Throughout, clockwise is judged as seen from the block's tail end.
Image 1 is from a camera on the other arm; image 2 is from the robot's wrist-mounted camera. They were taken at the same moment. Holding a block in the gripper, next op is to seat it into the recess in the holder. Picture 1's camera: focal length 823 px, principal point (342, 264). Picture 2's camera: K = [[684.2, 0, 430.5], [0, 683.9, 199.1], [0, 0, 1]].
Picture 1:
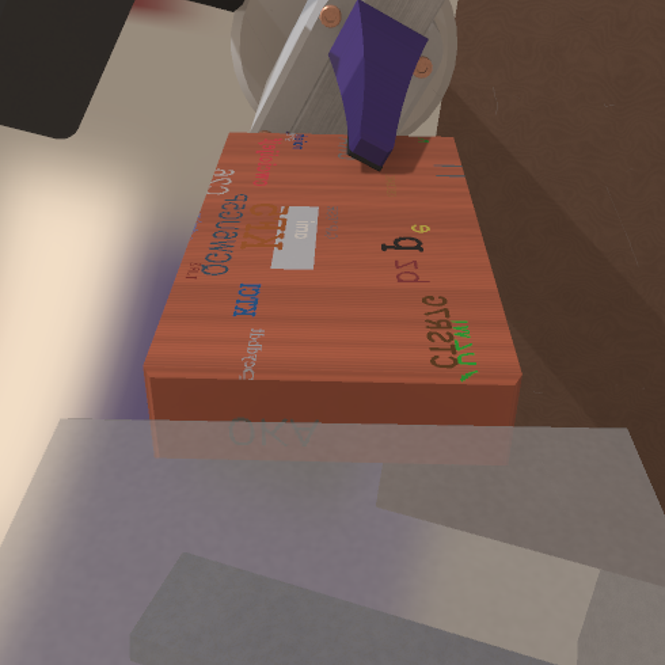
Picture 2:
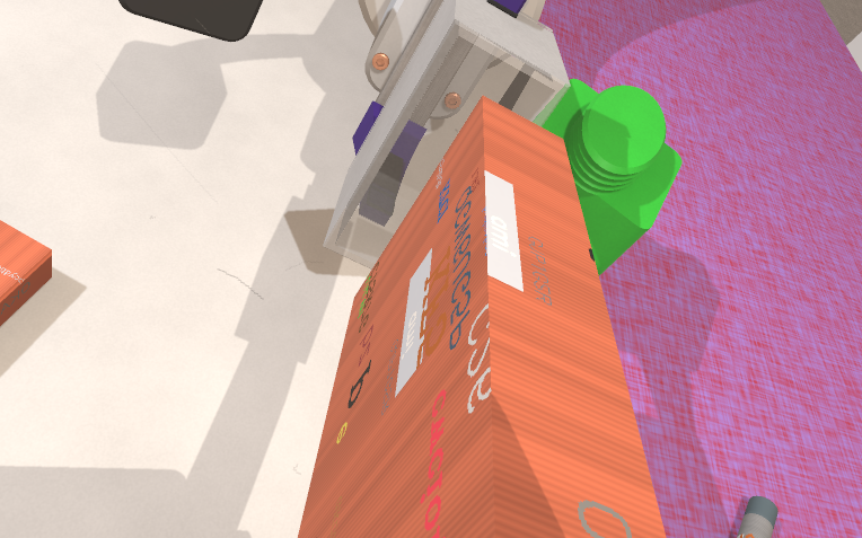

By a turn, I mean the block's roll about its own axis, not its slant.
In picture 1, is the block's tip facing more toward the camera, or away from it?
Toward
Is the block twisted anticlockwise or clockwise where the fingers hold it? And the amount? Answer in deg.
Clockwise, 28°
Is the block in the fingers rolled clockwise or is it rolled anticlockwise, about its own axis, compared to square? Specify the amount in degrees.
Clockwise, 28°
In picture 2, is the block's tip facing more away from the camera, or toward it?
Away
